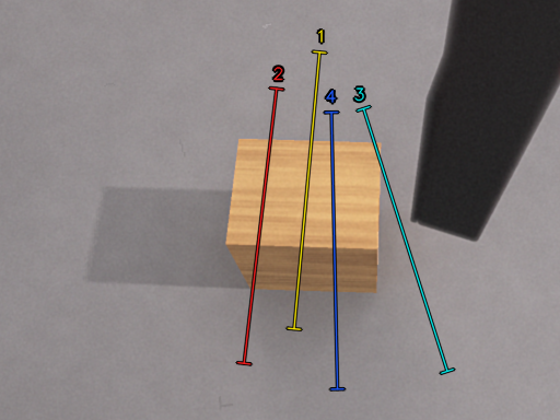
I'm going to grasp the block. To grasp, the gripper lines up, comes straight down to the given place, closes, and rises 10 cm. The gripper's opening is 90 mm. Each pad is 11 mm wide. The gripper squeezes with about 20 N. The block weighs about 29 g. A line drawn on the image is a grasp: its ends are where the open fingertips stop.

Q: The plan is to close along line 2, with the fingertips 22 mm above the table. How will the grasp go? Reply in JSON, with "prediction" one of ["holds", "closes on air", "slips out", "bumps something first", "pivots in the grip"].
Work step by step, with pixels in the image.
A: Open fingertips: [244, 363] and [276, 88]
Way in: clear.
The fingers overlap it by 14 mm from their tips.
Width at the pads: 32 mm
Once gripped, the pads press on it head-on.
Weight: about 29 g
Center of mass: [311, 220], 15 mm horizontally from the middle of where it's gripped
The pads can hold that.
Answer: {"prediction": "holds"}
